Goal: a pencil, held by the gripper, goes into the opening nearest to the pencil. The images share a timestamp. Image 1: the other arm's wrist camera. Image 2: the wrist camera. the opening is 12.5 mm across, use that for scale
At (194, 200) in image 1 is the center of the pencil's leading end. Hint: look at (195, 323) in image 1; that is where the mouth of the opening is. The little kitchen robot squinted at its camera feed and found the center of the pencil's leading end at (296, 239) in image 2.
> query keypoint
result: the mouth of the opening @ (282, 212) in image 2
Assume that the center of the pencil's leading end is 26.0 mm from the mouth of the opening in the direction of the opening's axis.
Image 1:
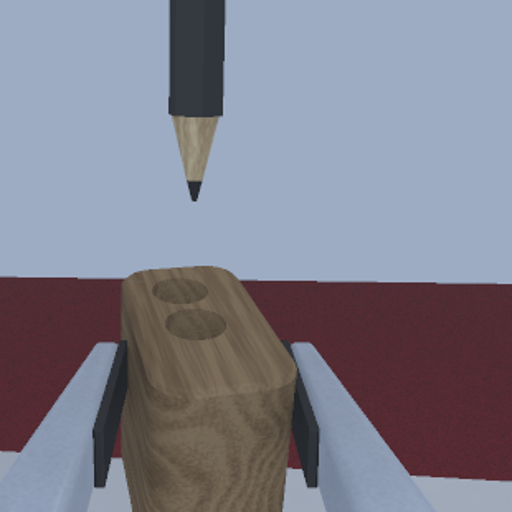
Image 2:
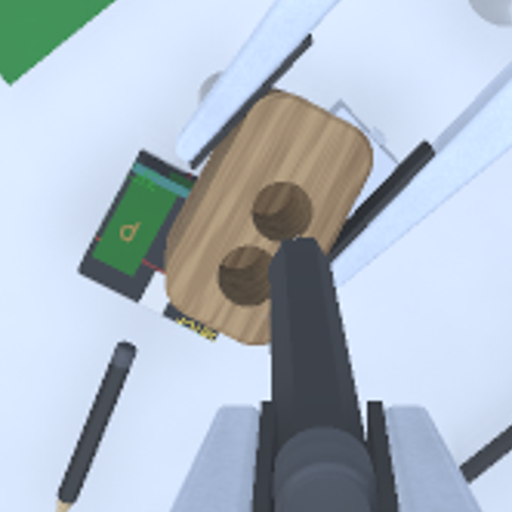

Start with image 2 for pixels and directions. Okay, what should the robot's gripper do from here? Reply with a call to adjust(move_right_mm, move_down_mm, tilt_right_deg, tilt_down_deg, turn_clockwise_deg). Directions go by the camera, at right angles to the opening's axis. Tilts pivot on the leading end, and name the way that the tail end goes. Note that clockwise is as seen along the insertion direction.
adjust(-0.3, -1.5, 4, -6, 0)

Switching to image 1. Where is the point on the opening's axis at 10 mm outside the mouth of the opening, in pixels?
(197, 278)

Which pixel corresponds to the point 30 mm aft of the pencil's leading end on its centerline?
(196, 38)

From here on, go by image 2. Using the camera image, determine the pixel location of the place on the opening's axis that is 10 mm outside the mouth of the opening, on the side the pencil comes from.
(287, 218)

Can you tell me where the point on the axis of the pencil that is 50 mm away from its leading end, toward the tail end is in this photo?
(307, 332)

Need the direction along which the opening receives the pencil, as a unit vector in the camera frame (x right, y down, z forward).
[-0.07, -0.04, 1.00]

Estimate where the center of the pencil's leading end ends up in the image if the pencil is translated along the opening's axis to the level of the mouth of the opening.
(284, 219)

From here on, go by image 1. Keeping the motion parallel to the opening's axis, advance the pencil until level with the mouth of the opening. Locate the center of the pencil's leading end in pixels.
(189, 321)
